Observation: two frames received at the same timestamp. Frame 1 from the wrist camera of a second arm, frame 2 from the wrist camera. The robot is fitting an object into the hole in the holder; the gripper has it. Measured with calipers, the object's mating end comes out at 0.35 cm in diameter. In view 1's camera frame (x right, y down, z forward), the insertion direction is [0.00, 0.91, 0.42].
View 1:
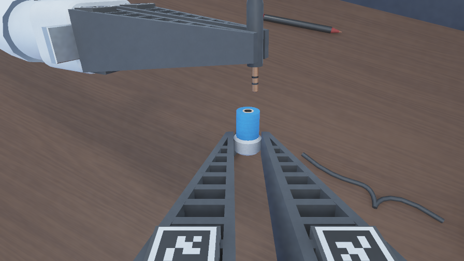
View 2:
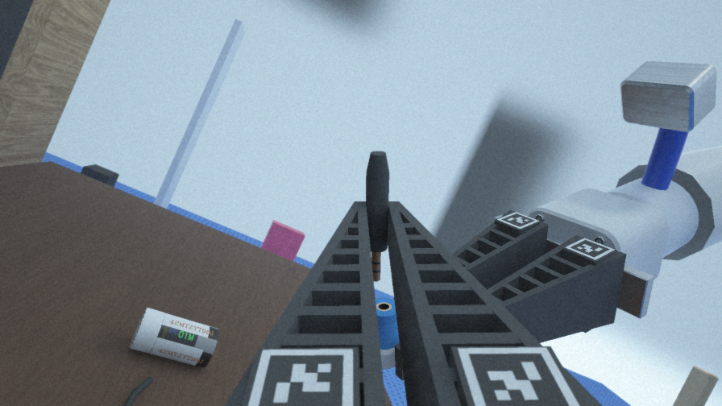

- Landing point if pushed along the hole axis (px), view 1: (254, 109)
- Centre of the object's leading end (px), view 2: (375, 280)
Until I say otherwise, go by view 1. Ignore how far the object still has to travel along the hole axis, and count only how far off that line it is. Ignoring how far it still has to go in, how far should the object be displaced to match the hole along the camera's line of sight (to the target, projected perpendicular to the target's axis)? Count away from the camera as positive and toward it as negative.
-2 mm
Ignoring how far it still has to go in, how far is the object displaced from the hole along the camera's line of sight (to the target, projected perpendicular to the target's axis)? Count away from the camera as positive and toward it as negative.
+2 mm
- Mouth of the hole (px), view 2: (383, 306)
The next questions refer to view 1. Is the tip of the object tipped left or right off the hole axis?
Right
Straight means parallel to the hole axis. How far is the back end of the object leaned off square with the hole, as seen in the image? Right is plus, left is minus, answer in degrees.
-2°
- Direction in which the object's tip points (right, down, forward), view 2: [0.00, 0.92, 0.38]
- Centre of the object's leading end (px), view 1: (254, 91)
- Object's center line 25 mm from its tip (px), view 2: (376, 220)
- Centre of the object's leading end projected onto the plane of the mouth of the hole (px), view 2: (375, 303)
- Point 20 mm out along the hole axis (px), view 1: (248, 74)
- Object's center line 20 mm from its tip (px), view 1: (254, 53)
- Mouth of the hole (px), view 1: (248, 110)
